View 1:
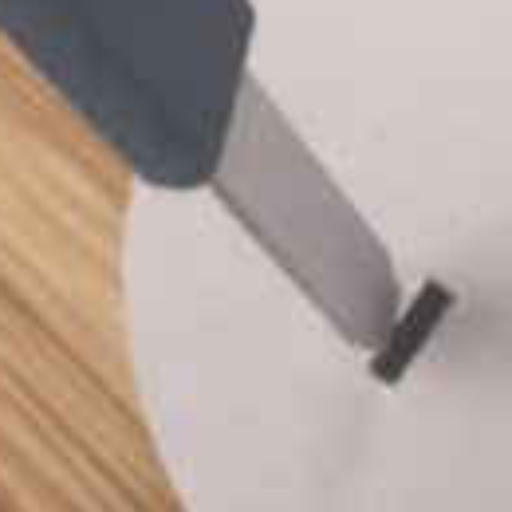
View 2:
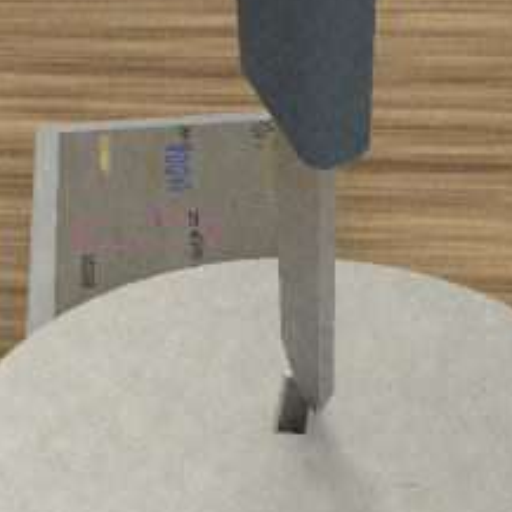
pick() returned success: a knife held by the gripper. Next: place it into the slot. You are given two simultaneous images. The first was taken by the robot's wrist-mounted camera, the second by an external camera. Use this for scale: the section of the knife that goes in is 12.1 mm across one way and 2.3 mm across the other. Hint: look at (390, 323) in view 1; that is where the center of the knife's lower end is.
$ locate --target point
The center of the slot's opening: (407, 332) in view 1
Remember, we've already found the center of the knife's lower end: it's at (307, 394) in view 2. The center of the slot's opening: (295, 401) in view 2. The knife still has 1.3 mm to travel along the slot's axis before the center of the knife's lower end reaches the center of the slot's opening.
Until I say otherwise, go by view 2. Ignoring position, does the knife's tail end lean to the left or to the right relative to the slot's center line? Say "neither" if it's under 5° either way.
neither
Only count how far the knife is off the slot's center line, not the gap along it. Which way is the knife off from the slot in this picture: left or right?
right
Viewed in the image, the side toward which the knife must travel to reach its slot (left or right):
Left
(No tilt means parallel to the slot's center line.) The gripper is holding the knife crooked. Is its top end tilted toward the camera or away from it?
toward
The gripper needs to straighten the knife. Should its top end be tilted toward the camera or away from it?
away
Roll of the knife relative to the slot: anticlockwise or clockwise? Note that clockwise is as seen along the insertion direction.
Anticlockwise
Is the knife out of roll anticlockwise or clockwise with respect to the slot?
Anticlockwise
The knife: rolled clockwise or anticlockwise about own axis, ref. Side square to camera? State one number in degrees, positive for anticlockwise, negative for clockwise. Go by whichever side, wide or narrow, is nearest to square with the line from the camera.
26
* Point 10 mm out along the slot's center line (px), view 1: (364, 325)
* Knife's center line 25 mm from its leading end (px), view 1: (323, 243)
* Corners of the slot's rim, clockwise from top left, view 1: (426, 276), (451, 297), (387, 389), (363, 367)
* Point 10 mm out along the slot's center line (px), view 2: (296, 347)
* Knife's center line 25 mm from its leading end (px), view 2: (306, 294)
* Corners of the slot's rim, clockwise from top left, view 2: (286, 372), (313, 374), (304, 431), (277, 429)
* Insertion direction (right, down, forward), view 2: [0.06, 0.73, 0.68]
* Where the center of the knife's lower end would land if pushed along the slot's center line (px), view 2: (307, 401)
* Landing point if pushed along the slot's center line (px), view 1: (395, 324)
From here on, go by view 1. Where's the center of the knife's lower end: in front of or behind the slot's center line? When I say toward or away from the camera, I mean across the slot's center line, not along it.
Behind
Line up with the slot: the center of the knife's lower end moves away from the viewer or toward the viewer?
Toward
